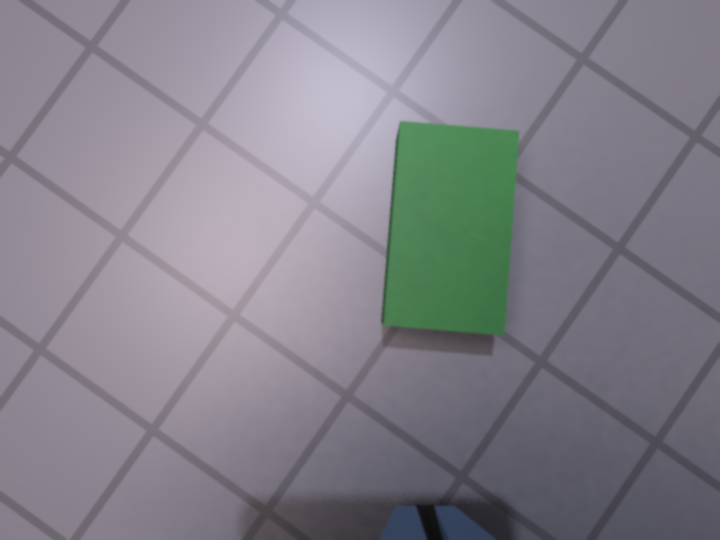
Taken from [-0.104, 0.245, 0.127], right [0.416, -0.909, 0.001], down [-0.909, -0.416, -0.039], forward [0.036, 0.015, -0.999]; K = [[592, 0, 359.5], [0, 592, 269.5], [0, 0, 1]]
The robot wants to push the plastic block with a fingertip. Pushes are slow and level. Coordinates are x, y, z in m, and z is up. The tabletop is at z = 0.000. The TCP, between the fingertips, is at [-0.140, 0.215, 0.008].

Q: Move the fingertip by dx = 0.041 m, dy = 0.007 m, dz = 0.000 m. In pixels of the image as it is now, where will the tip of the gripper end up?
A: [475, 315]

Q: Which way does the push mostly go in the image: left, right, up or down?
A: up

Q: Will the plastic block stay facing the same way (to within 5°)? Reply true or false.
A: false
